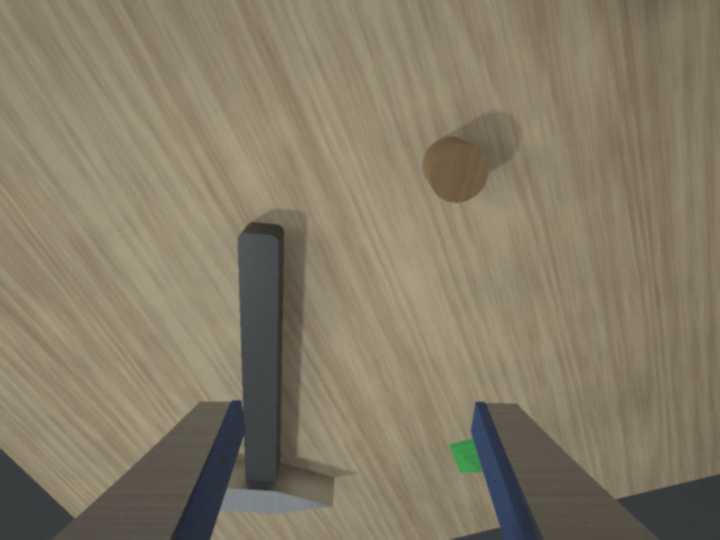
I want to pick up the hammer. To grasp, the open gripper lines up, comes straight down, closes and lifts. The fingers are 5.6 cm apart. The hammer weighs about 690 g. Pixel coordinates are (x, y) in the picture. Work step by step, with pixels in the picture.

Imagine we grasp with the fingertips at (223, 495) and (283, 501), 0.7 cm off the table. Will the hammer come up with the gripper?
Way in: clear.
Between the pads: nothing. They close 0.6 cm to the side of it.
Answer: No
